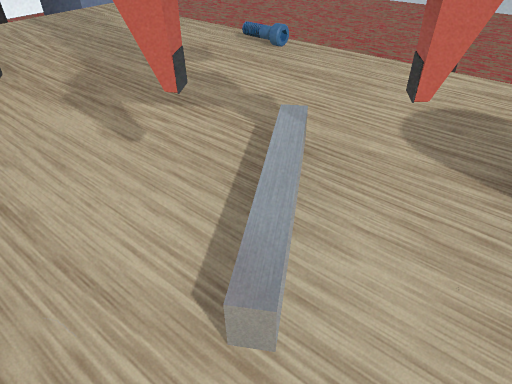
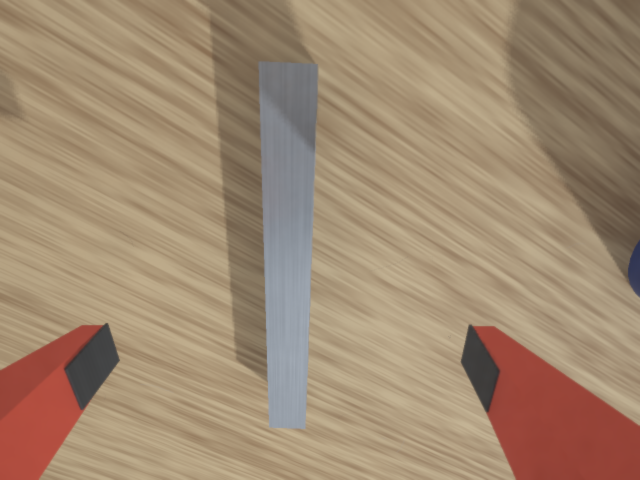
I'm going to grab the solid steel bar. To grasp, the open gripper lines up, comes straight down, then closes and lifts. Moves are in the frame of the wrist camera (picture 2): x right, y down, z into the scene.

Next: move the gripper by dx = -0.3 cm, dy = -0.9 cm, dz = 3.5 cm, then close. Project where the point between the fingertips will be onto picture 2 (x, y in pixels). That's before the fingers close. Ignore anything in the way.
[289, 293]

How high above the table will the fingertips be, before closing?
2.9 cm

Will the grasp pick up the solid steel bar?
No.

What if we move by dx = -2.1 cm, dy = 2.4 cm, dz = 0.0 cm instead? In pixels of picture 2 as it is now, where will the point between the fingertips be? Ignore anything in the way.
[217, 424]

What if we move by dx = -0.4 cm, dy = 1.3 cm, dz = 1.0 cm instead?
[277, 374]

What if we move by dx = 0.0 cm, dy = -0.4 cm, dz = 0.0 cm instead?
[288, 328]

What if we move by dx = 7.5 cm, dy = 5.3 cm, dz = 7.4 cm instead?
[449, 402]

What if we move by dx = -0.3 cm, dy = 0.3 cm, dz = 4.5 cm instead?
[290, 318]

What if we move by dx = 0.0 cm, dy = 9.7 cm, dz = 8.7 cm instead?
[303, 471]

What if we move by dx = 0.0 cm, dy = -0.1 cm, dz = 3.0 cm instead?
[295, 315]
